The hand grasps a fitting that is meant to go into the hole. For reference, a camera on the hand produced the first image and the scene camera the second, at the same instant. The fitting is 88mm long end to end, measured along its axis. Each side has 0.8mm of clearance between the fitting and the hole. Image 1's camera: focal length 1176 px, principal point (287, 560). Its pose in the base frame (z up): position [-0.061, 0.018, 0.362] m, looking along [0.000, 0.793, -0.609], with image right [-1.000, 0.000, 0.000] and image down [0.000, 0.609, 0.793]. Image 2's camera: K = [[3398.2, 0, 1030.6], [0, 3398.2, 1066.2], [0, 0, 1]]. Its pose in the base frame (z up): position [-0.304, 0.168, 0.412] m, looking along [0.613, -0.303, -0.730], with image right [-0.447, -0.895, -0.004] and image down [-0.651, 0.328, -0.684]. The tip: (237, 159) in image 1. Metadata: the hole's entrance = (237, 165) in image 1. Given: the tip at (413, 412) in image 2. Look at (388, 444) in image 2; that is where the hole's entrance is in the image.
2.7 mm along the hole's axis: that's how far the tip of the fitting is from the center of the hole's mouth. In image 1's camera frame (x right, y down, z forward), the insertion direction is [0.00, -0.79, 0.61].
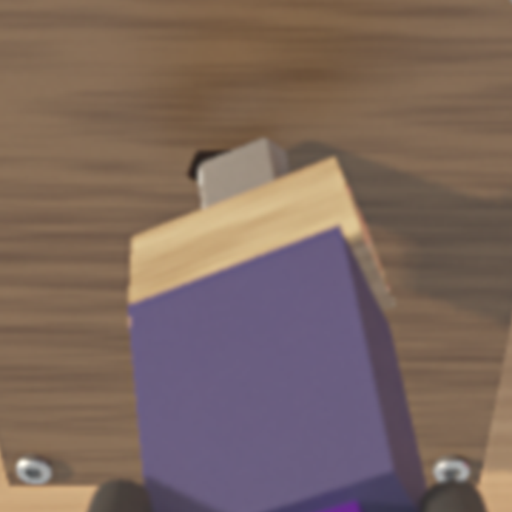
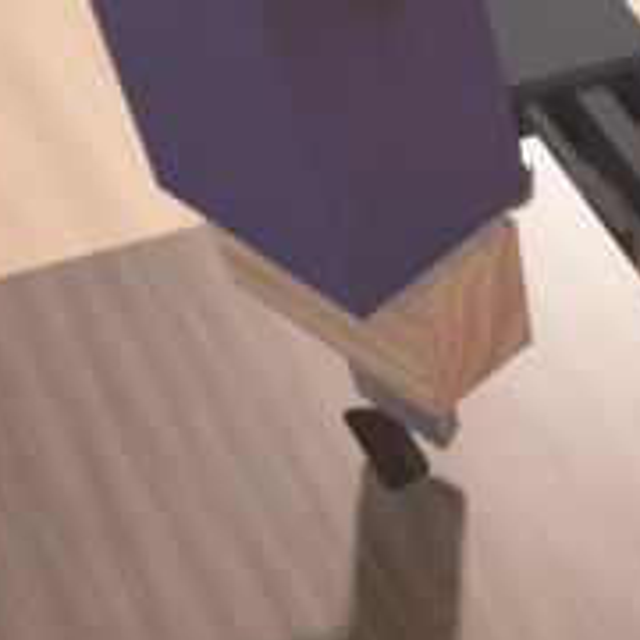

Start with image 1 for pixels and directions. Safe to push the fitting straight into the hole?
No. Swing the fitting's back end 8° to the left and 7° toward the viewer, pivoting on its tip. Roll it 22° clockwise, as seen from its back end. Shift the fitting 3 mm away from the viewer. Then push it straight in.
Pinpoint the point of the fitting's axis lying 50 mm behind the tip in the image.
(290, 482)
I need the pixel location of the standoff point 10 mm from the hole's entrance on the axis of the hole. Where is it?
(235, 211)
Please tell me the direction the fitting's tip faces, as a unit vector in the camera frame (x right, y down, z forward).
[-0.13, -0.86, 0.49]
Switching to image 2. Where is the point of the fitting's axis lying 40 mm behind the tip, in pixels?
(303, 60)
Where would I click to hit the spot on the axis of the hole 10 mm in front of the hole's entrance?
(372, 351)
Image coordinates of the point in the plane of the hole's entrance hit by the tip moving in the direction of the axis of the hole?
(417, 437)
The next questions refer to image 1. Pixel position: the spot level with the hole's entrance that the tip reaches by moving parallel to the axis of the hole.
(238, 147)
